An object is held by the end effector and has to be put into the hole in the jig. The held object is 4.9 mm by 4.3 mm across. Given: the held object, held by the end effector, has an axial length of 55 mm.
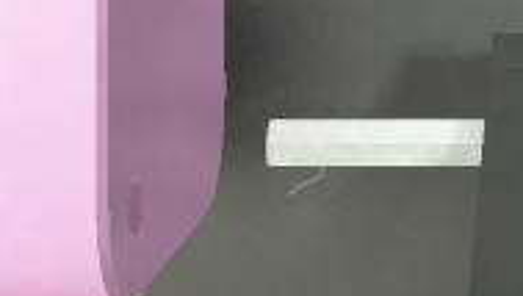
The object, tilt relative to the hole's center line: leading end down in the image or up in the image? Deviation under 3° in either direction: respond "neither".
neither
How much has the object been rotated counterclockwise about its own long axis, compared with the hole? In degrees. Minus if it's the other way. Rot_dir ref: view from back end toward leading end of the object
+21
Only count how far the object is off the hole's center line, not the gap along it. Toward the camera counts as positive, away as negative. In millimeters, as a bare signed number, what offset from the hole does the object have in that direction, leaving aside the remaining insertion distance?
-3
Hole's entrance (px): (135, 205)
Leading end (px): (269, 142)
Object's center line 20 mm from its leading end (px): (474, 142)
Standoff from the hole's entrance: 12 mm
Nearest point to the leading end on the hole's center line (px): (261, 203)
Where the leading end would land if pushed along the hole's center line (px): (147, 144)
